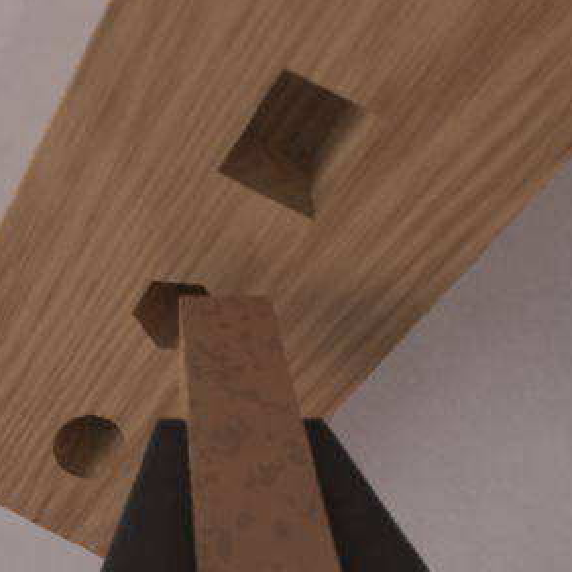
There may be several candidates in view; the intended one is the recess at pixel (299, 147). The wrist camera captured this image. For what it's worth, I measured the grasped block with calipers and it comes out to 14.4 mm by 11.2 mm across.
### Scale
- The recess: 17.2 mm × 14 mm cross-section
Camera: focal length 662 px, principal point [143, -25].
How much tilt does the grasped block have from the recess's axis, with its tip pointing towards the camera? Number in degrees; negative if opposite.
-4
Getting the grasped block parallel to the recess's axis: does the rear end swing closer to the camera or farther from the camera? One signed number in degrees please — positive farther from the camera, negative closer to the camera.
+4
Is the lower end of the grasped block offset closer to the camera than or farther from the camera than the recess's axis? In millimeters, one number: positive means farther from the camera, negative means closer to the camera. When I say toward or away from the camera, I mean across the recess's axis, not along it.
+25
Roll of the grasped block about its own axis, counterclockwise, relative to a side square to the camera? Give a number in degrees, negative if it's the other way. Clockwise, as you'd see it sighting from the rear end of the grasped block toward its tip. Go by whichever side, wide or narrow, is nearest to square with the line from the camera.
-9
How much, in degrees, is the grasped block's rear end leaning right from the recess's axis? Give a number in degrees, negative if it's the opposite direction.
+10
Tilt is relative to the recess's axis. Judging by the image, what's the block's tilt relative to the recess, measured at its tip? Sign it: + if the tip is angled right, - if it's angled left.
-10°
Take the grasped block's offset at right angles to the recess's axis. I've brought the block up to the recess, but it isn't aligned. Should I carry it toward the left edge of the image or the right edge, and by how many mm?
The right edge, 9 mm
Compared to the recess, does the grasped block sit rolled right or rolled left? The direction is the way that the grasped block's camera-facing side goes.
Left
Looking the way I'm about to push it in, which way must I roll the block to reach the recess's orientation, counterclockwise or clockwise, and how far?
Clockwise, 26°.
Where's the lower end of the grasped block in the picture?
[223, 342]
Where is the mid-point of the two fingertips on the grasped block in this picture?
[237, 457]
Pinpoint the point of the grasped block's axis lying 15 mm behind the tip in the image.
[239, 455]
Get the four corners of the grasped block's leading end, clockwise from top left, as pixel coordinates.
[180, 294], [270, 294], [264, 387], [178, 387]
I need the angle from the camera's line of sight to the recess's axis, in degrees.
34
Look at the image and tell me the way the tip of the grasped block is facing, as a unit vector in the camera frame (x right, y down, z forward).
[0.00, -0.26, 0.97]
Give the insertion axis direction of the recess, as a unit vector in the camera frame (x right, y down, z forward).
[0.17, -0.33, 0.93]
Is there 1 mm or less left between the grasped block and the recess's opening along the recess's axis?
No
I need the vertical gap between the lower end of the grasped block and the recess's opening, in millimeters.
7
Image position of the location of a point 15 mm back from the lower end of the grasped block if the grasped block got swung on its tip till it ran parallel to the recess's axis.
[214, 462]
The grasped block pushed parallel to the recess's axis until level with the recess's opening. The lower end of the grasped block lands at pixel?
[226, 296]
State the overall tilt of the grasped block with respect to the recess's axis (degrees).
11
